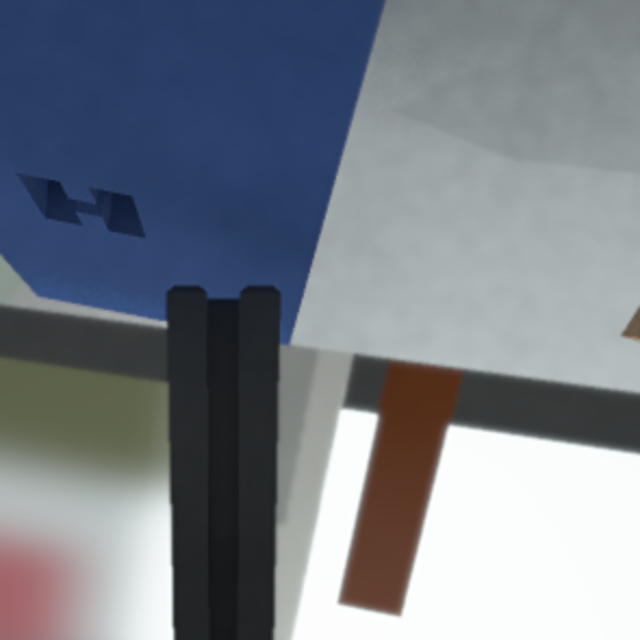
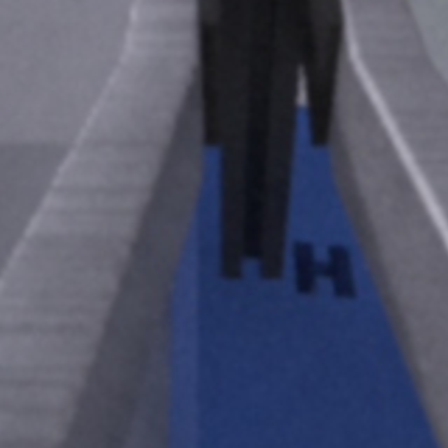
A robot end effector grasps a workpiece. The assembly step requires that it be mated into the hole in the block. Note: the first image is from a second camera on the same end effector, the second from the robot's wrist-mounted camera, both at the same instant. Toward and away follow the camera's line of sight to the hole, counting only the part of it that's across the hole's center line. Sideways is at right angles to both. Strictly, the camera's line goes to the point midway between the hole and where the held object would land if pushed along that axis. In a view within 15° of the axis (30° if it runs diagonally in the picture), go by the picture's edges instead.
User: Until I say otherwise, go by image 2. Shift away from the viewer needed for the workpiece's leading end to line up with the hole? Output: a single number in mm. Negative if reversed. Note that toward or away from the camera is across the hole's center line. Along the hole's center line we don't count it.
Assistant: 8

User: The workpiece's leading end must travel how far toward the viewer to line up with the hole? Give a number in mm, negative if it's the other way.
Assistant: -8

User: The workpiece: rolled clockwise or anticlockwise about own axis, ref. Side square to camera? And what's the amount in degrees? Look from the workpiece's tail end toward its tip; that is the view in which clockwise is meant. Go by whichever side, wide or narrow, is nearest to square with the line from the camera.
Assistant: anticlockwise, 4°

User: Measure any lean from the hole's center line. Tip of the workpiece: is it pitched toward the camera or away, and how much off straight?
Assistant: Away, 5°

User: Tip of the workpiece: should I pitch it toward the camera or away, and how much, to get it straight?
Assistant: Toward, 5°

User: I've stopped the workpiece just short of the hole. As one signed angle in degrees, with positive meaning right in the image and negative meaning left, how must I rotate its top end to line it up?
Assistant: 9°
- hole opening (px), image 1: x=85, y=207
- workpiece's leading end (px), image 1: x=223, y=301
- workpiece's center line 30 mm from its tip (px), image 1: x=223, y=619
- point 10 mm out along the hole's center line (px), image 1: x=72, y=323
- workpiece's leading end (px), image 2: x=249, y=253
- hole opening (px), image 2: x=323, y=269
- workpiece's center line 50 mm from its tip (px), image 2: x=259, y=29
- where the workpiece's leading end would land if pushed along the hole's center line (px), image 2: x=242, y=274
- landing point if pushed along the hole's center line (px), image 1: x=235, y=227

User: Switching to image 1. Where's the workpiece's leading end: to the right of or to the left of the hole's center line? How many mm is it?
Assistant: right, 14 mm

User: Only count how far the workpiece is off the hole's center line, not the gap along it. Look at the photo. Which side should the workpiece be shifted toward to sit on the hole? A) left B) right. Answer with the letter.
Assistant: A
